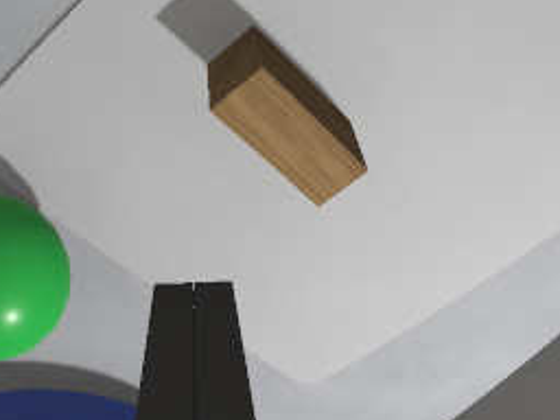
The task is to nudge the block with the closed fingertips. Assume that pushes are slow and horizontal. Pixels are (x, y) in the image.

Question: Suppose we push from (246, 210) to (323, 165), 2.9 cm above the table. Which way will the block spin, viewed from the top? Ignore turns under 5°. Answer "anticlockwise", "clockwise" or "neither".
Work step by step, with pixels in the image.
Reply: In the image, it goes mostly right.
The center of mass is at (286, 116). Projected to the push's height, it's at (290, 131).
The push's line passes below the center of mass.
Pushing right, below the center of mass, turns it counterclockwise.
Answer: anticlockwise
